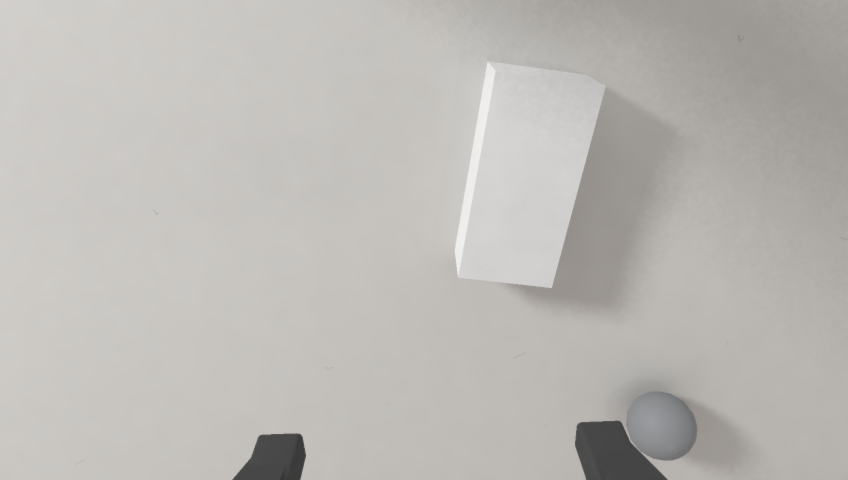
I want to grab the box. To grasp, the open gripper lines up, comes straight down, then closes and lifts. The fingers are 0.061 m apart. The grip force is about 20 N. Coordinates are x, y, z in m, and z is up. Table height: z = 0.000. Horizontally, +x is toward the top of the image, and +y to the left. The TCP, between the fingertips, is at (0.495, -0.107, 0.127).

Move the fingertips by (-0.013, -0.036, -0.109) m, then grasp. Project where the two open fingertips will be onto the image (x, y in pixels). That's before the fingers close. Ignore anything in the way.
(444, 265) and (591, 259)

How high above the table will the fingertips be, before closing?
0.018 m

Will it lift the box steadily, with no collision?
Yes.
